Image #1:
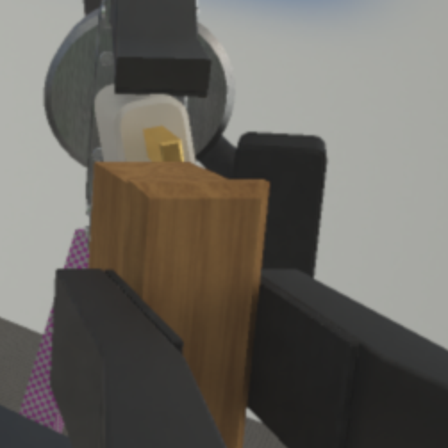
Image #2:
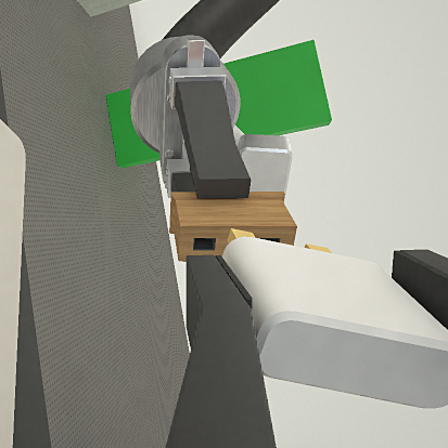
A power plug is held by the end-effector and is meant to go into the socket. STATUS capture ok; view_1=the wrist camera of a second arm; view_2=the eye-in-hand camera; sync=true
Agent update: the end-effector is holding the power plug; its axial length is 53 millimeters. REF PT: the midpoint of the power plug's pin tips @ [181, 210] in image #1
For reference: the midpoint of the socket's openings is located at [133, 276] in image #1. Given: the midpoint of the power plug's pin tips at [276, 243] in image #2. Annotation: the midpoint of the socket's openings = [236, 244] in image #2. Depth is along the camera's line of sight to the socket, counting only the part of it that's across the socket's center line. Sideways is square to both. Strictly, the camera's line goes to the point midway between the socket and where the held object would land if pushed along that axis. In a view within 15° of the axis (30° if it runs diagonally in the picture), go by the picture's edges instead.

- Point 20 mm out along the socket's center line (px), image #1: [97, 241]
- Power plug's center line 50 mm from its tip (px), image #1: [135, 159]
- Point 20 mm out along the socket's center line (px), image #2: [248, 280]
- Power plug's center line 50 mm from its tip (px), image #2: [357, 356]
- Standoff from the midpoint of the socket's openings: 24.5 mm
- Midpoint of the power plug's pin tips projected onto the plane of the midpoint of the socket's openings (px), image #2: [256, 201]
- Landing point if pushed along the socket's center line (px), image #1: [241, 248]
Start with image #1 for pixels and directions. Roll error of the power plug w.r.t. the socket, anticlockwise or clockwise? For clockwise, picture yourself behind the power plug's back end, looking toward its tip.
Clockwise
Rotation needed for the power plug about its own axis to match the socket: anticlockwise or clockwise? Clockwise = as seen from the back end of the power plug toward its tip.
Anticlockwise
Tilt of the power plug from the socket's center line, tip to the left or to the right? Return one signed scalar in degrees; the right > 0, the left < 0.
-9
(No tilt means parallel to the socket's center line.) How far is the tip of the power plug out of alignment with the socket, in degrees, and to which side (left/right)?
9 degrees, left
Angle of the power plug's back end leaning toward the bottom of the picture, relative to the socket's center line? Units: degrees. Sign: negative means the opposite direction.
-1
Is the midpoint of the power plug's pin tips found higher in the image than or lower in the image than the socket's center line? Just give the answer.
Higher
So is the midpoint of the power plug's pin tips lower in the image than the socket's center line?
No
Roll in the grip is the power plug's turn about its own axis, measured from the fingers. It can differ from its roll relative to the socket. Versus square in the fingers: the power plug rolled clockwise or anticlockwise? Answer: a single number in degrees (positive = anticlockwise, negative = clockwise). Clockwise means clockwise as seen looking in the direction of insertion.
-13
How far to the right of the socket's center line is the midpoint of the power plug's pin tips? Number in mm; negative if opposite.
17.4
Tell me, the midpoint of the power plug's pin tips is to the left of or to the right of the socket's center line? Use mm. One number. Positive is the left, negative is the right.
-17.4
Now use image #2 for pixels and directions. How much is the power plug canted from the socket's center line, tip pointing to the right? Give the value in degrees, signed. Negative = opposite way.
-5
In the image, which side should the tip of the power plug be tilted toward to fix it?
Right
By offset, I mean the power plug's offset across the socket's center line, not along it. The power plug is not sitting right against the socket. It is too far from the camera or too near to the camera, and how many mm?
Too near to the camera, by 13.9 mm.
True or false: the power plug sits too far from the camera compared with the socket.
False
